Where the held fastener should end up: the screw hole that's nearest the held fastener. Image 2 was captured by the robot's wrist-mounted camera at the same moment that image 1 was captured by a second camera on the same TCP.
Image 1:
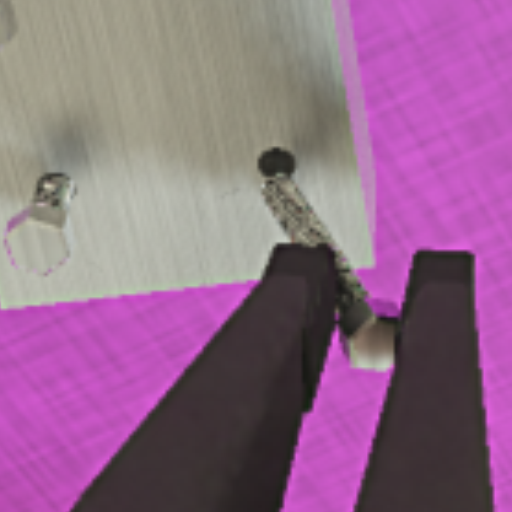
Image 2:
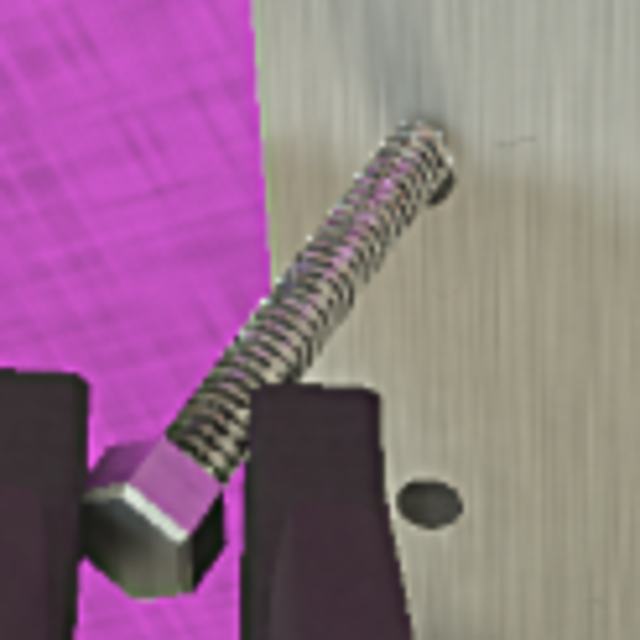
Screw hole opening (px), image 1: (276, 164)
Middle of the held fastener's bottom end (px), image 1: (277, 188)
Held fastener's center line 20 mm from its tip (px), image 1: (336, 278)
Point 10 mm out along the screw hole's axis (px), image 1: (272, 210)
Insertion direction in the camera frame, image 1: [-0.11, -0.52, 0.85]
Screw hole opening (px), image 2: (417, 178)
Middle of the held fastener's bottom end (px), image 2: (421, 149)
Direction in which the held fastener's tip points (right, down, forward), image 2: [0.47, -0.40, 0.78]
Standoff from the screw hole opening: 0.8 mm
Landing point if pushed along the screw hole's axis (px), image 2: (422, 141)
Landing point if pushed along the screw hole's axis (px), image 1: (277, 185)
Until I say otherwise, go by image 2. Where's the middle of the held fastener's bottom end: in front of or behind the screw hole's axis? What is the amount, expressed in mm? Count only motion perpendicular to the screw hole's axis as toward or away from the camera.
In front, 2.7 mm
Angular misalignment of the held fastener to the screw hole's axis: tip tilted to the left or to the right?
Right
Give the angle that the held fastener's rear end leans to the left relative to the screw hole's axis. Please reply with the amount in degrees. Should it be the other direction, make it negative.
20
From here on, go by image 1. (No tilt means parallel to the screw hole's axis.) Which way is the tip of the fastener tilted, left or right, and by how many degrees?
Left, 20 degrees
